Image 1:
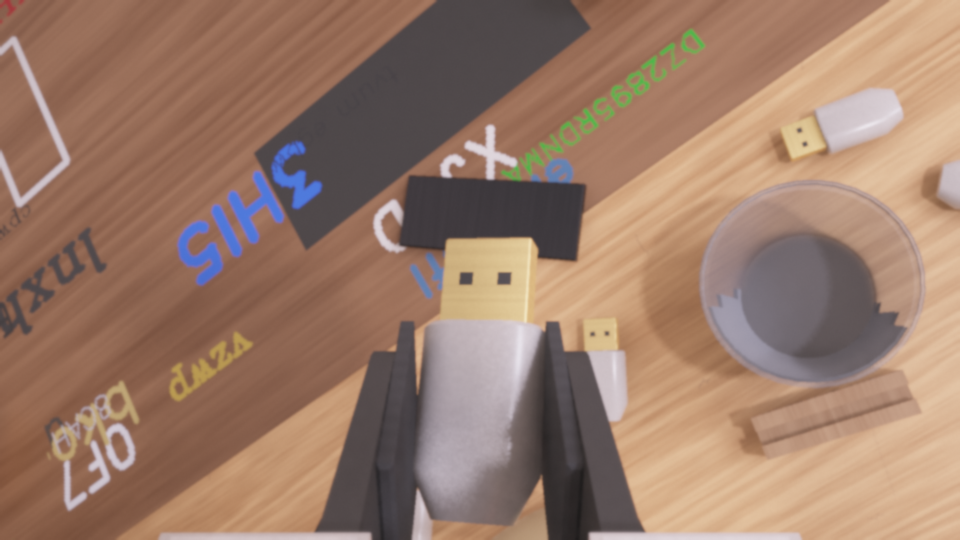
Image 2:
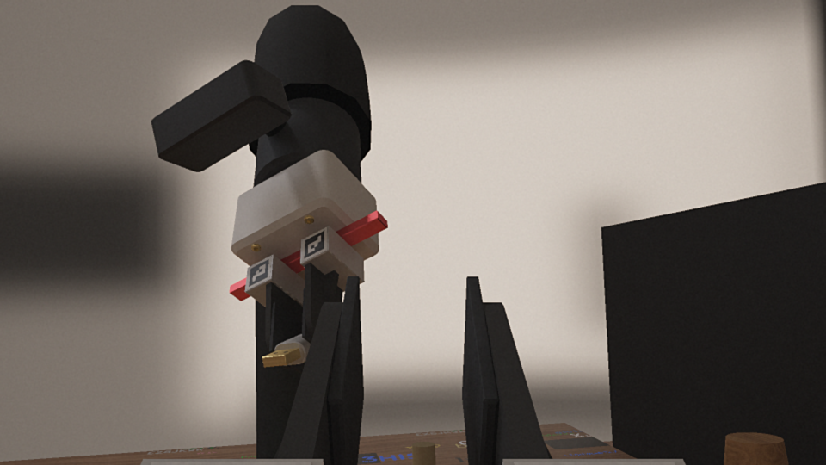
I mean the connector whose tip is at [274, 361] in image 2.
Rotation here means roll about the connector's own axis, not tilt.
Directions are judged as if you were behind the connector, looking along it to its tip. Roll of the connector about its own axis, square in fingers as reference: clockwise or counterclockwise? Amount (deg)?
Counterclockwise, 15°
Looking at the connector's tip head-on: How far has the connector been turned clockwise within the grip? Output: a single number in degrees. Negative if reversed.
15
